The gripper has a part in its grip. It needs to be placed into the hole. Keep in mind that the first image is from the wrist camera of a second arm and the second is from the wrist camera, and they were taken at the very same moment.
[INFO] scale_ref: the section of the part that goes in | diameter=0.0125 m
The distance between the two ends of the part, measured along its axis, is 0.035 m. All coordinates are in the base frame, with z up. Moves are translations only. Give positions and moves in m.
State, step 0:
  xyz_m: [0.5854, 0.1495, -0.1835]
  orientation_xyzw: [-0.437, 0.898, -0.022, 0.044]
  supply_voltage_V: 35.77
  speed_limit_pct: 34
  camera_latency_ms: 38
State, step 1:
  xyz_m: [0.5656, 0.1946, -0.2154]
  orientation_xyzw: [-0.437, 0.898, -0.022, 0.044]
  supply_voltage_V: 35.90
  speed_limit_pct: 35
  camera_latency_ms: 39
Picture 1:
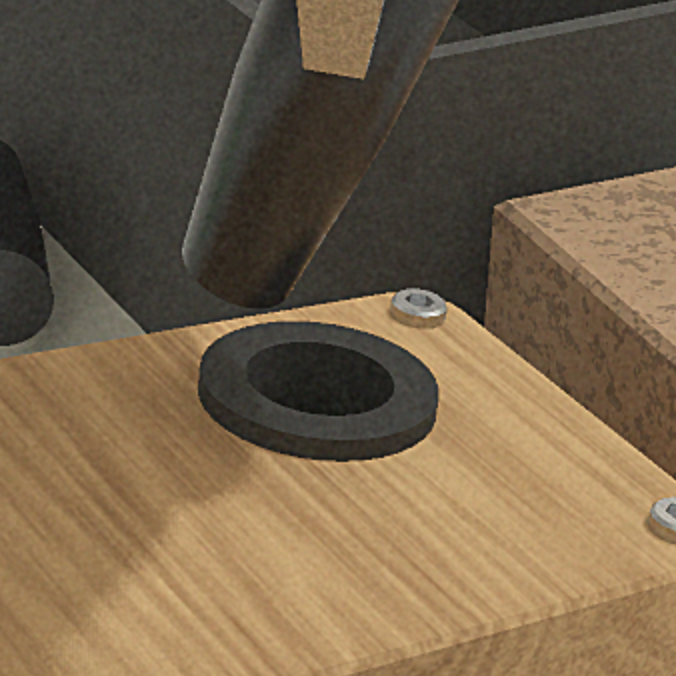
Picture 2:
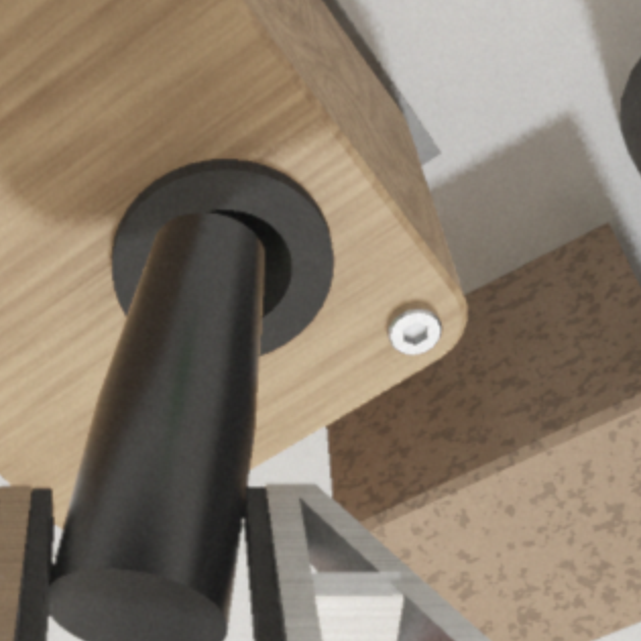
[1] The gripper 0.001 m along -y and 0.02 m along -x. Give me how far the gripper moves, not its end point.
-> [-0.0200, -0.0010, 0.0000]
